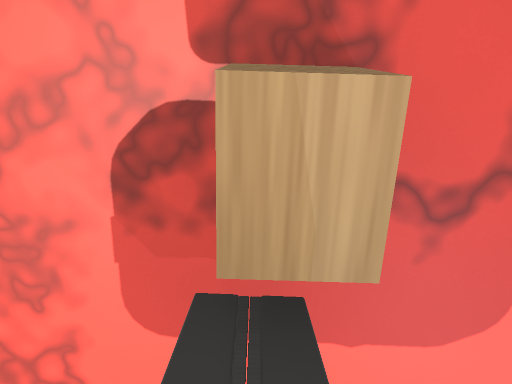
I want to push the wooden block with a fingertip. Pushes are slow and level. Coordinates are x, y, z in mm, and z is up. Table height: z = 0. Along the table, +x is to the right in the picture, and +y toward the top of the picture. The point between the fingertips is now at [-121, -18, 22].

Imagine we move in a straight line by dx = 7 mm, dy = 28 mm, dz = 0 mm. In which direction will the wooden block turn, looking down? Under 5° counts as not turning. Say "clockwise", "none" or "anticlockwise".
none

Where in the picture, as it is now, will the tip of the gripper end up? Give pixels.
[280, 221]
